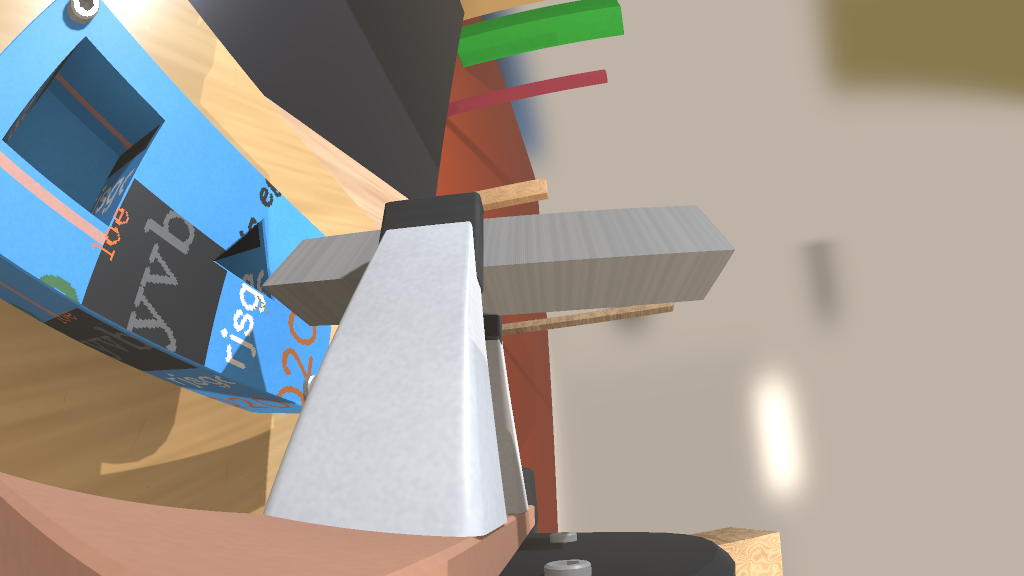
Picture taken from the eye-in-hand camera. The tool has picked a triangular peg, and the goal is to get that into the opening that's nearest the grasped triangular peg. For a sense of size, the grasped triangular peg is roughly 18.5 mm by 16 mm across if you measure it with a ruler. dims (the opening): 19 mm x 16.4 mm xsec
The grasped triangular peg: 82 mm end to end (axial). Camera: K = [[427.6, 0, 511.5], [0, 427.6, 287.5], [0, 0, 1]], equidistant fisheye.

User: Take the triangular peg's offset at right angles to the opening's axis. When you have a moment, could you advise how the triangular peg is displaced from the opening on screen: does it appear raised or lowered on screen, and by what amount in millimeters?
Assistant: Lowered, 7 mm
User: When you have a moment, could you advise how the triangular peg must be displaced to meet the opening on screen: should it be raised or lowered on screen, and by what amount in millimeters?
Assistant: Raised, 7 mm
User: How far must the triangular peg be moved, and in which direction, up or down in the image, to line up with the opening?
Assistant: 7 mm up
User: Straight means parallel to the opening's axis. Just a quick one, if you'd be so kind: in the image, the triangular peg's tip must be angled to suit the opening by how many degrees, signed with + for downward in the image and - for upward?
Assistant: +6°
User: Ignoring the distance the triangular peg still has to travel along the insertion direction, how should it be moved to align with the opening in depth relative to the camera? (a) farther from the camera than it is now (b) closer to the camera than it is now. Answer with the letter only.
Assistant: a
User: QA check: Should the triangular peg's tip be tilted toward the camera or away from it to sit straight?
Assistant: The tip should be tilted 7° away from the camera.
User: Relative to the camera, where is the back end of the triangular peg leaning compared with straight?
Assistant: Away from the camera
